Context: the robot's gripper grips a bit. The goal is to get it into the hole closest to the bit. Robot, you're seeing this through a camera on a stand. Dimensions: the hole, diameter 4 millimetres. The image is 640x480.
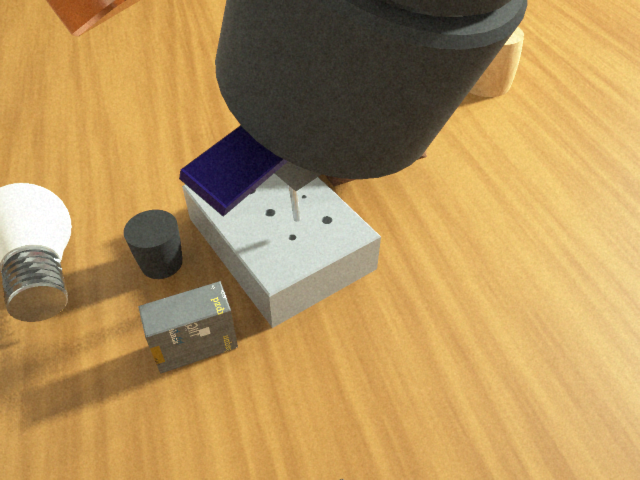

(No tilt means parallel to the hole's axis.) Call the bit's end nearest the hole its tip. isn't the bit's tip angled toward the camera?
no
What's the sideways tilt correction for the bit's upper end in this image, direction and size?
Right, 4°
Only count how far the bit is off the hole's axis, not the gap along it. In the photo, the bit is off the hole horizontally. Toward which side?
The right side
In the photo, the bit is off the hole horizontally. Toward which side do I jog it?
The left side
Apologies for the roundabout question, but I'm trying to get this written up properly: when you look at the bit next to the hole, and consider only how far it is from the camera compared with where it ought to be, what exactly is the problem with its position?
It's too far from the camera
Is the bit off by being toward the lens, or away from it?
Away from the lens, 4 mm.
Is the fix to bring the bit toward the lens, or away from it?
Toward the lens, 4 mm.
